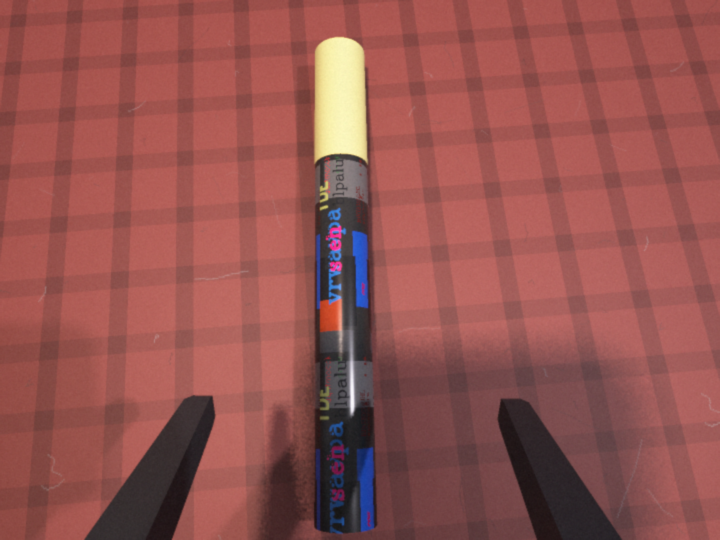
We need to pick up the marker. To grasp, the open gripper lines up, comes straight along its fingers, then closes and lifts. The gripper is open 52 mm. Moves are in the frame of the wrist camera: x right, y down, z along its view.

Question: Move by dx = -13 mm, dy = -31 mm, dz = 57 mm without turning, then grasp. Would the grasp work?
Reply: Yes

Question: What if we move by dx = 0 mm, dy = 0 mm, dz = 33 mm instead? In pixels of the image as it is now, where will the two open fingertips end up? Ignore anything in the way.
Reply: [253, 369] and [461, 371]

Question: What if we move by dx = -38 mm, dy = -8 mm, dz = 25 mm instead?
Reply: [83, 340] and [305, 342]

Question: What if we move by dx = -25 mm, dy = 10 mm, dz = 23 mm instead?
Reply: [133, 419] and [360, 422]
